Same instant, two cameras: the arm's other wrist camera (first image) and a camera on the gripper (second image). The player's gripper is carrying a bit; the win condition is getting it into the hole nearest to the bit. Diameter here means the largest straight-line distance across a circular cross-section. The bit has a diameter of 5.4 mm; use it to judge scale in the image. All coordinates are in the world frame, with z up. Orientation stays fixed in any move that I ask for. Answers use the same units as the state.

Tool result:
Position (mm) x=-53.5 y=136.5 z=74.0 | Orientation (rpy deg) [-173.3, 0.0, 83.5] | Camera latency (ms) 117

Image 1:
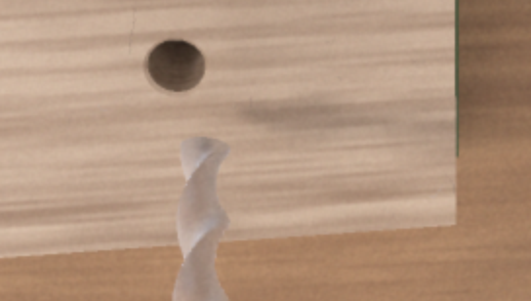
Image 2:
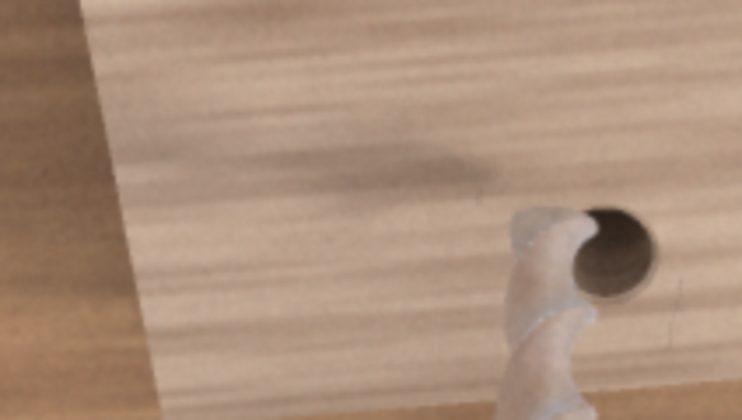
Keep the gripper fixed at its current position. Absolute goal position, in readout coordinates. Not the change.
x=-53.5 y=136.5 z=74.0
